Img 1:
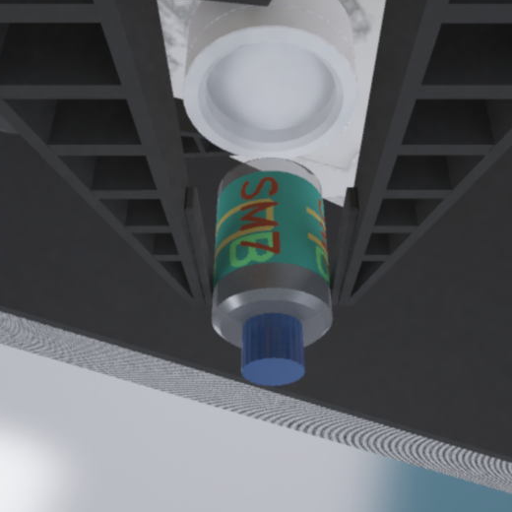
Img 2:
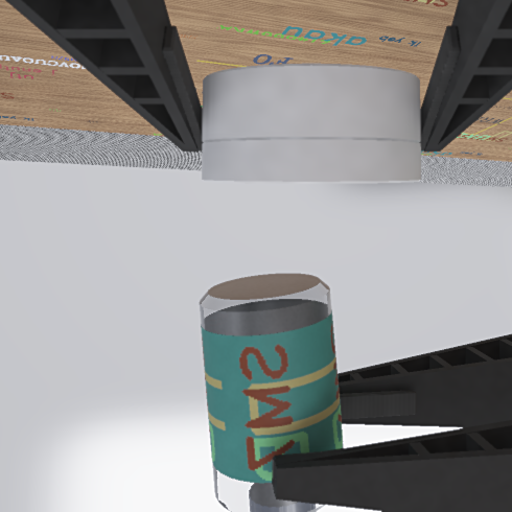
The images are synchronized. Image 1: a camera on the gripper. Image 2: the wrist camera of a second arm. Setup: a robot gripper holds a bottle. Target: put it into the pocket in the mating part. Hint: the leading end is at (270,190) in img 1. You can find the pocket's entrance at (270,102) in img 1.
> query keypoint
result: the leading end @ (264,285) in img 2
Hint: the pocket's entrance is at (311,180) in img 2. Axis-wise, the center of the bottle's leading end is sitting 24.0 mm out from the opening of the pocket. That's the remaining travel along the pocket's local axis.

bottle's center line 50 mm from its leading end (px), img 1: (272,341)
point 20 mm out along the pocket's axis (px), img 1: (270,154)
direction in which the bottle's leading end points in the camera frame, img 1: [-0.02, -0.83, 0.56]
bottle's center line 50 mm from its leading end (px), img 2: (282,504)
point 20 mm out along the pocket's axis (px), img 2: (311,265)
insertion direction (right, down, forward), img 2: [0.00, -1.00, 0.06]
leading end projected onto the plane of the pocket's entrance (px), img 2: (264,181)
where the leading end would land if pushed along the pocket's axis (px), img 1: (269,129)

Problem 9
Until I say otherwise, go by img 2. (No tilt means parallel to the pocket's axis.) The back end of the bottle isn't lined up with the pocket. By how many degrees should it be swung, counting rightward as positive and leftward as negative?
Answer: -5°

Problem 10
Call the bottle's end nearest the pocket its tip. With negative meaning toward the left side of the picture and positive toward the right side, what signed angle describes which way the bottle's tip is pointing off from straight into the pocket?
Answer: -5°

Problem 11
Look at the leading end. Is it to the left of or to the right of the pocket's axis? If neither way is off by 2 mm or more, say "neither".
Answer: left

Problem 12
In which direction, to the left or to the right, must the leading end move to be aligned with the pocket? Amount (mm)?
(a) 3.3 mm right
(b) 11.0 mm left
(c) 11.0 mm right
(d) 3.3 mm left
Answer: c

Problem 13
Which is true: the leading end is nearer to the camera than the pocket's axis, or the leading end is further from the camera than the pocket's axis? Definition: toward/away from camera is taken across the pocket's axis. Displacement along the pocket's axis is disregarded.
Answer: nearer

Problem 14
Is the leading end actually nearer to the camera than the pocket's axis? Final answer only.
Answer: yes

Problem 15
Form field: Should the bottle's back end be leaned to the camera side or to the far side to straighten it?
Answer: The back end should be leaned 2° to the camera side.

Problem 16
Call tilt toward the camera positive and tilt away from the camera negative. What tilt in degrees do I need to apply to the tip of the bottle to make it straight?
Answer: -2°

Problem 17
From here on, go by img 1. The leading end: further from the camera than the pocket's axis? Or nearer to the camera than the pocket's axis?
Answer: further

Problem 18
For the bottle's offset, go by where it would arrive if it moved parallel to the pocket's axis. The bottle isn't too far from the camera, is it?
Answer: Yes, it is.
